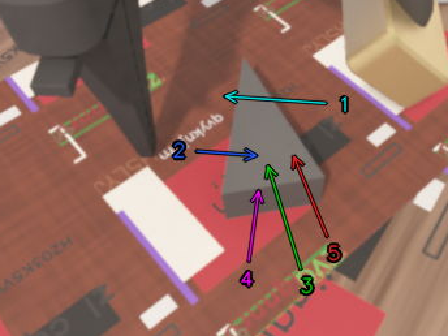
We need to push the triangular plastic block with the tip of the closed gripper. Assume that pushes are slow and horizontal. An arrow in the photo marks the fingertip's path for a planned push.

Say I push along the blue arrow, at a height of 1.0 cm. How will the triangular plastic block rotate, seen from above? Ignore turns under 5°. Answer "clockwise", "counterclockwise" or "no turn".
no turn
